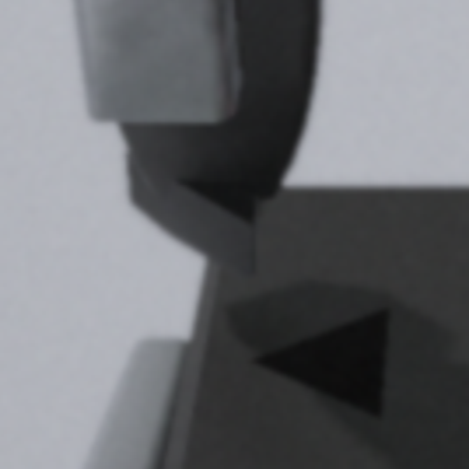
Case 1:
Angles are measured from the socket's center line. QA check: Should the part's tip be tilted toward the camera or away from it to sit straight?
The tip should be tilted 20° toward the camera.

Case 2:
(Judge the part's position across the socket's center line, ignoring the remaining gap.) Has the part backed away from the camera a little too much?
Yes

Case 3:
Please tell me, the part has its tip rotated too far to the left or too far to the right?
Too far to the left.

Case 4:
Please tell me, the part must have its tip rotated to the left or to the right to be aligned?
To the right.

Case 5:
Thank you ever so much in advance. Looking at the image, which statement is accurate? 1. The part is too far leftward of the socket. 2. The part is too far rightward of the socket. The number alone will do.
1
